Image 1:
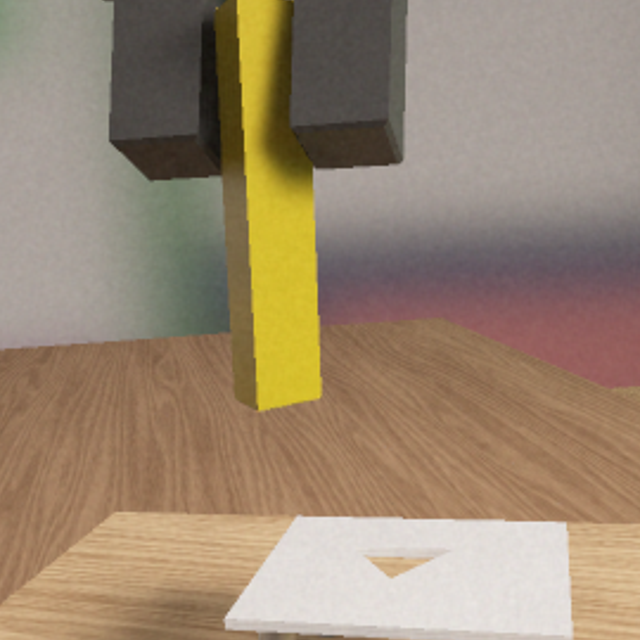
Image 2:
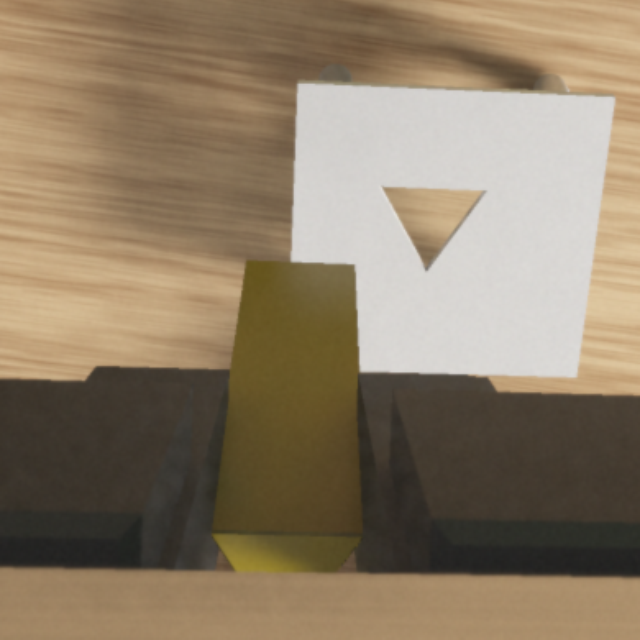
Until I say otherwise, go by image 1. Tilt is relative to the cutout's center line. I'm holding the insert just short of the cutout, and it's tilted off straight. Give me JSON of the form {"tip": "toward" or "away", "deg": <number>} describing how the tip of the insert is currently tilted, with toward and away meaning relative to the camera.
{"tip": "toward", "deg": 2}
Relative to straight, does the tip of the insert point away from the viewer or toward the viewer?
toward
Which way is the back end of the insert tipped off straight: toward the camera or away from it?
The back end is tipped away from the camera.
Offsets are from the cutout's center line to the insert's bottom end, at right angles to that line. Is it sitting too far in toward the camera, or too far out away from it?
Too far out away from it
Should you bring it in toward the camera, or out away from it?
In toward the camera
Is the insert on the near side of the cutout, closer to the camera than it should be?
No
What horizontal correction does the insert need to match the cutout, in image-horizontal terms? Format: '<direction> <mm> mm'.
right 17.9 mm
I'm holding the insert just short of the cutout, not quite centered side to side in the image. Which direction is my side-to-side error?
Leftward.
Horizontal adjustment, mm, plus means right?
17.9 mm
